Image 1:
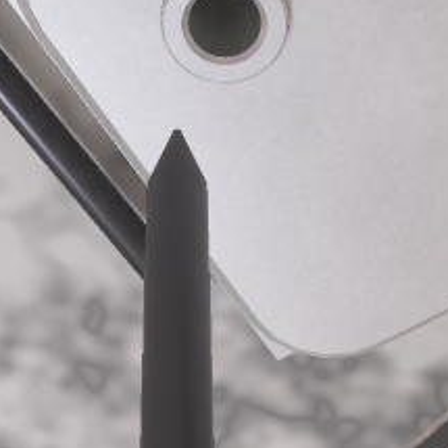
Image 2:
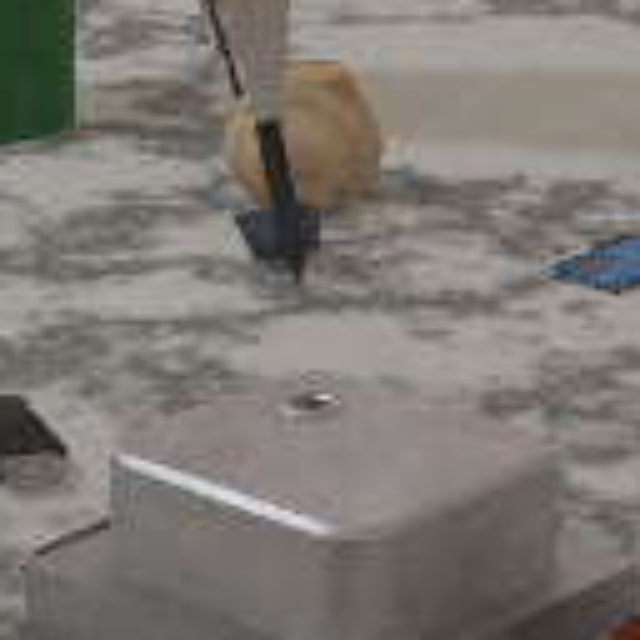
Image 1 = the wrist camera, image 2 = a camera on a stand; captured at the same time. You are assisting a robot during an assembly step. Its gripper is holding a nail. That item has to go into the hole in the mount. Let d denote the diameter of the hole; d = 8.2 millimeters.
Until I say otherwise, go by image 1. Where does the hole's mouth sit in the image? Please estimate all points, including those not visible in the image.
[224, 25]
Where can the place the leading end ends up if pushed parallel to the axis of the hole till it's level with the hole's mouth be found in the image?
[191, 37]
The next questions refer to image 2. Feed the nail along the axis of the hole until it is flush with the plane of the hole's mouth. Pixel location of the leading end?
[299, 396]
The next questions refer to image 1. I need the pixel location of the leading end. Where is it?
[177, 132]
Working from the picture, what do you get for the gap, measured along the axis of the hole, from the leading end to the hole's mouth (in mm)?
24.3 mm
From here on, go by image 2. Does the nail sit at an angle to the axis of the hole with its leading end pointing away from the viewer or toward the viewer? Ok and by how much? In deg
away, 6.8°
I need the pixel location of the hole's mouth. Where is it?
[310, 401]
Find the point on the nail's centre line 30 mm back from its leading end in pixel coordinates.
[274, 155]
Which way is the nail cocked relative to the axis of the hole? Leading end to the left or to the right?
right
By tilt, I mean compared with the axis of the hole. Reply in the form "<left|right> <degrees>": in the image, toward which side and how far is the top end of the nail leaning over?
left 10.8
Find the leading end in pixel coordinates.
[300, 286]
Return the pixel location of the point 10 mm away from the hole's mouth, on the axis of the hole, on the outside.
[311, 355]
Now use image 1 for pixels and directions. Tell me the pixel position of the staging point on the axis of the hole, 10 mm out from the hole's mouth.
[220, 60]
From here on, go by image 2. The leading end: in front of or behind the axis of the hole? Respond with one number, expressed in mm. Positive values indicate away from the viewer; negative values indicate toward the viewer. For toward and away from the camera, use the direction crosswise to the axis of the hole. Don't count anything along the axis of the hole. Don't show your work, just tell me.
3.1
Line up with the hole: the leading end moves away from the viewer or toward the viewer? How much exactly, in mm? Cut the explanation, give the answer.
toward, 3.1 mm
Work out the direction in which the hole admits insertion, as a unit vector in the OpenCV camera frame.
[0.00, 0.99, 0.14]
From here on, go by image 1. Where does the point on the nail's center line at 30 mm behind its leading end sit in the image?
[177, 361]
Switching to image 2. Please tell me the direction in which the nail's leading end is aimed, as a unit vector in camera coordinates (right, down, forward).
[0.19, 0.95, 0.24]
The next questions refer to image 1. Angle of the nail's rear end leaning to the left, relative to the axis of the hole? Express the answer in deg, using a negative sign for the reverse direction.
-5.1
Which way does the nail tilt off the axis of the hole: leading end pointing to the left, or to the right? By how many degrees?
left, 5.1°
